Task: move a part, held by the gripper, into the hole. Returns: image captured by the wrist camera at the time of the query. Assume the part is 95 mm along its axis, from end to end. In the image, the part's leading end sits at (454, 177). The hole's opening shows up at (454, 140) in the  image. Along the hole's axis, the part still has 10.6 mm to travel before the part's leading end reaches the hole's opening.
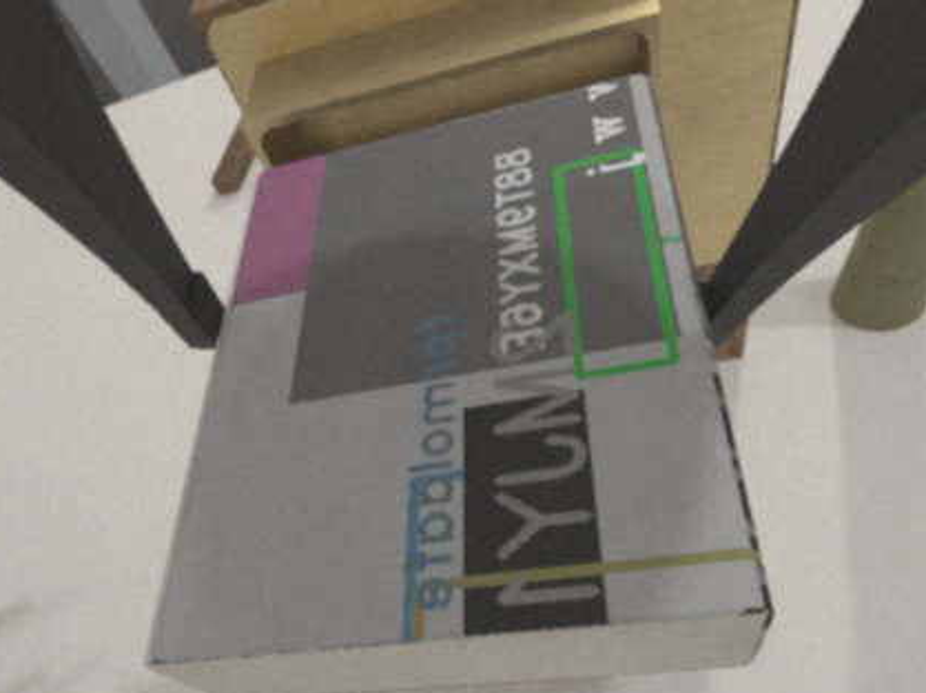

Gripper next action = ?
It's lined up and straight, so slide it straight in.
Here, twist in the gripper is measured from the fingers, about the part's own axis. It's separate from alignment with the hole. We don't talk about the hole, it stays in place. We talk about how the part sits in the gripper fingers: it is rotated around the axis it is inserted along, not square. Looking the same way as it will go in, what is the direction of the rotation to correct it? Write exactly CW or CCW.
CW
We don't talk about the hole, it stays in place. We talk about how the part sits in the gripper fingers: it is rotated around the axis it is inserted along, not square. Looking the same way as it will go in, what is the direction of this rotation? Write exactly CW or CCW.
CCW
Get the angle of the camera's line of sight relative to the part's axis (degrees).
34°
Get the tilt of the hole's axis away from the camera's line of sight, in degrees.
32°
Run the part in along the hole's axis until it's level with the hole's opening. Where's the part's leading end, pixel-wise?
(454, 142)
